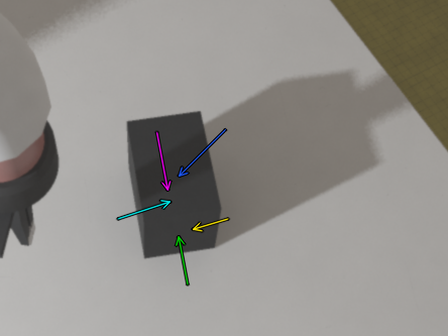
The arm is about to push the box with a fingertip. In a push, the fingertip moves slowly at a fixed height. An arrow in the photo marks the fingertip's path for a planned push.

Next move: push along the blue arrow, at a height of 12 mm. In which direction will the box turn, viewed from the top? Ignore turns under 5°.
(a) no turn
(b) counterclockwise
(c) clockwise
b
